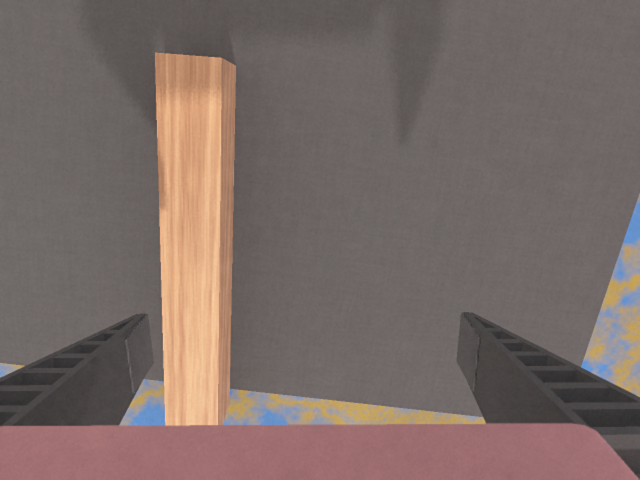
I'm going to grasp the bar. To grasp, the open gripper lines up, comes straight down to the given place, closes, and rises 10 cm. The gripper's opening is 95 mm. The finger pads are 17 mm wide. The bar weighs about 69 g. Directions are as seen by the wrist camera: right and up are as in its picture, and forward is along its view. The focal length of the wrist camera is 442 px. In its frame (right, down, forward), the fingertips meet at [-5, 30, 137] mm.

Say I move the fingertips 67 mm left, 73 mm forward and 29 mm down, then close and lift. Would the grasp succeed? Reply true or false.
true
